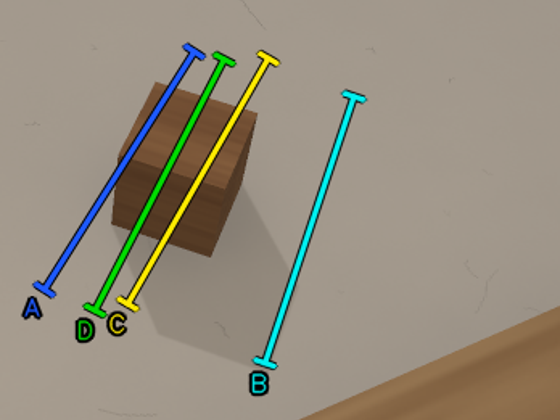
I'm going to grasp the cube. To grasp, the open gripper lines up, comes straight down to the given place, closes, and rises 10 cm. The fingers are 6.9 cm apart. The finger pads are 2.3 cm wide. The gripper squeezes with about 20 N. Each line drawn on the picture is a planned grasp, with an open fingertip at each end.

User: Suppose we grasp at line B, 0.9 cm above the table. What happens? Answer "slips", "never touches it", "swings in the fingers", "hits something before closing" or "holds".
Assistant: never touches it
